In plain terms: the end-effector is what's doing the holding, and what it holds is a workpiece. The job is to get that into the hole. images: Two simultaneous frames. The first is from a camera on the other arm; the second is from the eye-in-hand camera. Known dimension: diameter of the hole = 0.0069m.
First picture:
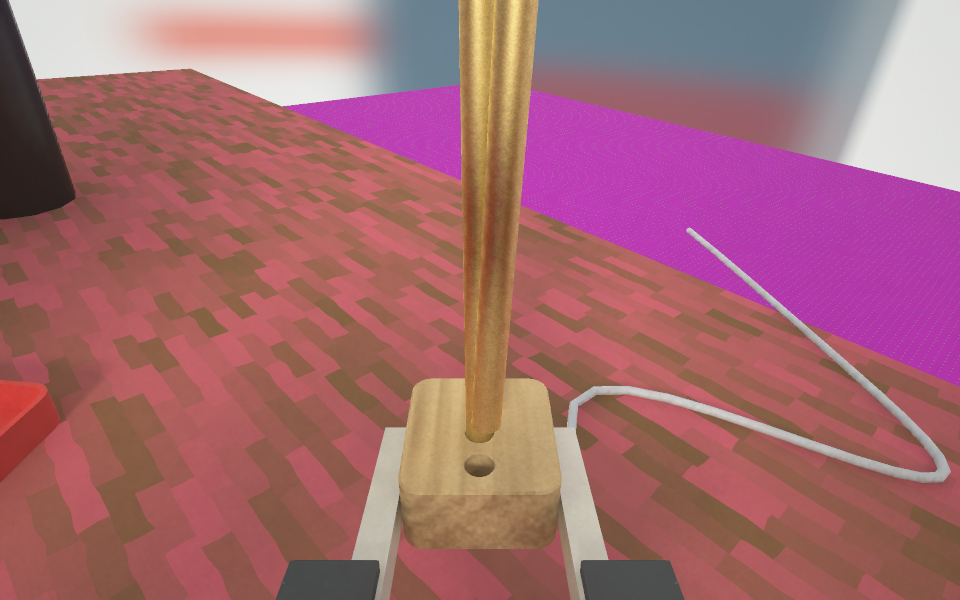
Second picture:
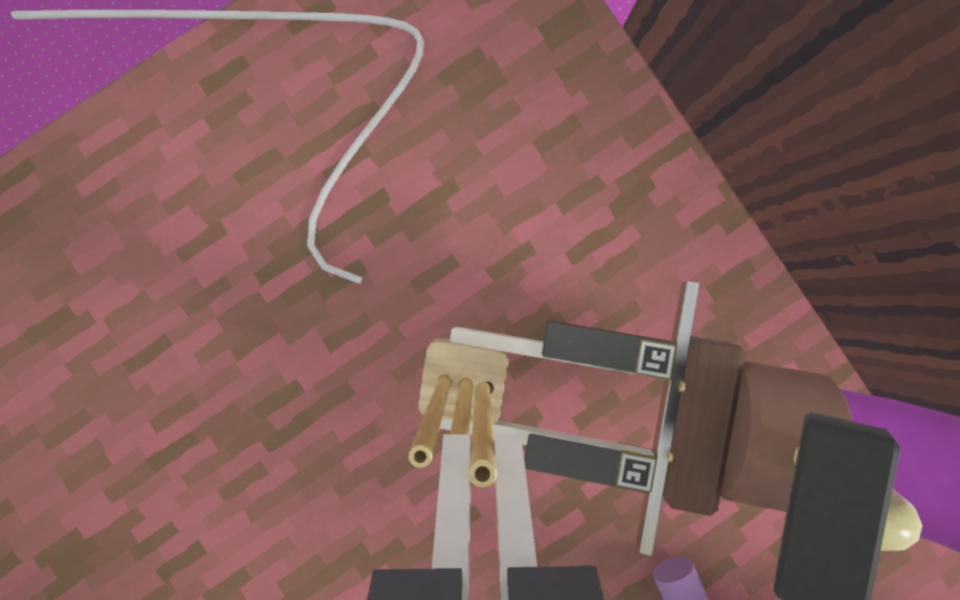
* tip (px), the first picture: (486, 423)
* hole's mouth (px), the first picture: (479, 464)
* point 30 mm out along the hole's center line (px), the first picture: (479, 360)
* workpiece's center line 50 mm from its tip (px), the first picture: (501, 214)
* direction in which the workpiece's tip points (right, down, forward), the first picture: [-0.05, 0.87, 0.50]
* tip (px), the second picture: (482, 388)
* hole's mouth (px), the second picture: (487, 388)
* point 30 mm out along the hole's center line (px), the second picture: (487, 402)
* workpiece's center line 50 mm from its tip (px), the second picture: (482, 408)
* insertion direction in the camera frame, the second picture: [0.00, -0.04, 1.00]
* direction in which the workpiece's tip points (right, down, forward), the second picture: [0.01, 0.01, 1.00]
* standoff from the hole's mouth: 10.6 mm
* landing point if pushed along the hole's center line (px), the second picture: (482, 384)
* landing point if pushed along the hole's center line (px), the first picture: (486, 456)
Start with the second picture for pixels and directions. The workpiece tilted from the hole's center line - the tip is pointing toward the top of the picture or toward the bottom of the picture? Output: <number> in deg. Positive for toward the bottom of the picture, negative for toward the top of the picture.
3
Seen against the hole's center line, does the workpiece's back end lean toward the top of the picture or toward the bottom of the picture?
up
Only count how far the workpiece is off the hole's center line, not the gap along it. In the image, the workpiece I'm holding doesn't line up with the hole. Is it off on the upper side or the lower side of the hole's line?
upper
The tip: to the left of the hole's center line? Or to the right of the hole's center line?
left
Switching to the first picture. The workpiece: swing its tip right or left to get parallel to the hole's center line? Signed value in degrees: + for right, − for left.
3
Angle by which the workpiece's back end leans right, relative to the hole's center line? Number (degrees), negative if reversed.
3
